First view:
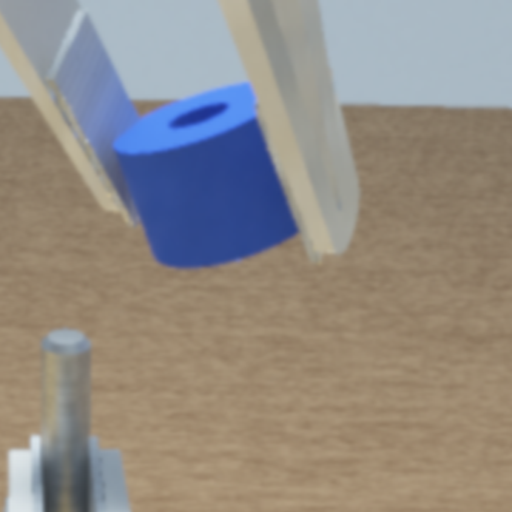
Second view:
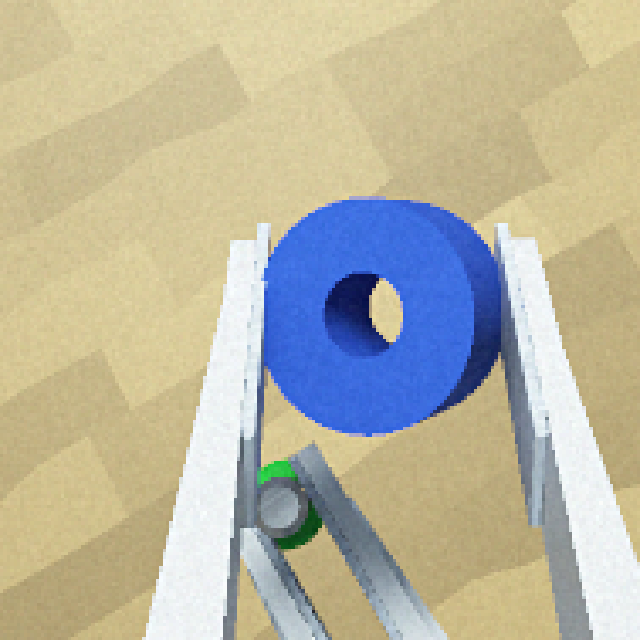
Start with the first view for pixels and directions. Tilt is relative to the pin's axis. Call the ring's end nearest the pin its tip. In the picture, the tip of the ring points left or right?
right

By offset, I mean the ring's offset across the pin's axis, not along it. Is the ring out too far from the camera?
Yes

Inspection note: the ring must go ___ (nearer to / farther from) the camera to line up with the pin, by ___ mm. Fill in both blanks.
Nearer to, 12.2 mm

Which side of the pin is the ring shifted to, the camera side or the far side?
The far side, 12.2 mm.

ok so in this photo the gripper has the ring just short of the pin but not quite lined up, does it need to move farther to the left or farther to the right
farther to the left
